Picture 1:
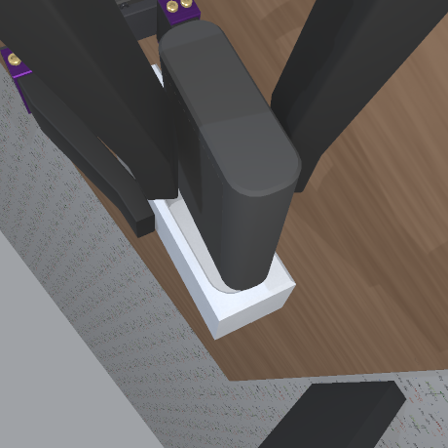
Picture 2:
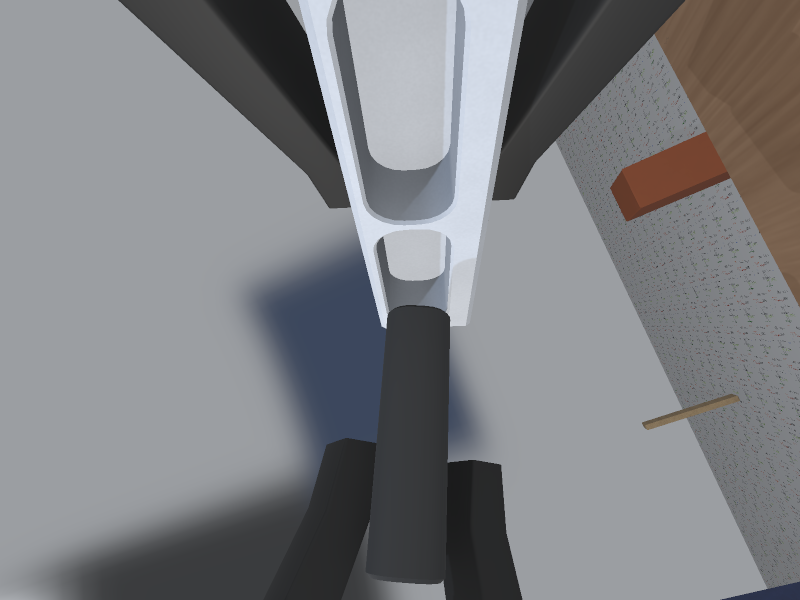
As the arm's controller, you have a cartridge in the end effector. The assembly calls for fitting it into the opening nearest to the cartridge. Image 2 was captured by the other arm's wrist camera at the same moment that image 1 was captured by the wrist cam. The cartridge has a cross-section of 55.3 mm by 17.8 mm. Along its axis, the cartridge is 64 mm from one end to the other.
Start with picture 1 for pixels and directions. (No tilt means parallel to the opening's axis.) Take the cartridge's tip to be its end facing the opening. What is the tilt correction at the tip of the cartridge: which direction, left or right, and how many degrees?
Left, 3°

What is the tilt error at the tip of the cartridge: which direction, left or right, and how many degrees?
Right, 3°

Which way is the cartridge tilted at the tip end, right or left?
Right

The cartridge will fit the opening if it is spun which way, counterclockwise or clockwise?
counterclockwise

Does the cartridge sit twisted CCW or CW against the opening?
It sits twisted 4° CW.

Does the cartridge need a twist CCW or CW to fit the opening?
It needs a 4° twist CCW.

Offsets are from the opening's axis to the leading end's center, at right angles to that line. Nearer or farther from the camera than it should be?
nearer

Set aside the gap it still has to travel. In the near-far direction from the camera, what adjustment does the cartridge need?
Move it farther from the camera.

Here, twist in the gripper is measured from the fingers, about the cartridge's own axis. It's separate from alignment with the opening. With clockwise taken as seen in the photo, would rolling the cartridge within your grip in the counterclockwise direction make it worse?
Yes

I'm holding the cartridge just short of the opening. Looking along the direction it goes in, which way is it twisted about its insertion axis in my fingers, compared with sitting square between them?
Counterclockwise

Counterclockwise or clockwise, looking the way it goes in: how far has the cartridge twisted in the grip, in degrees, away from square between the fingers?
counterclockwise, 23 degrees

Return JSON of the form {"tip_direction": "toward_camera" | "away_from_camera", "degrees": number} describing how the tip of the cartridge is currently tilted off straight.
{"tip_direction": "away_from_camera", "degrees": 3}

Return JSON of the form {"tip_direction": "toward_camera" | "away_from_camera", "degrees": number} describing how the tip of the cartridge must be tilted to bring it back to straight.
{"tip_direction": "toward_camera", "degrees": 3}

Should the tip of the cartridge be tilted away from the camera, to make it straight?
No

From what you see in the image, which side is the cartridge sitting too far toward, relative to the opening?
The right

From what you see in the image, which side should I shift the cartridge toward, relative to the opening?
The left
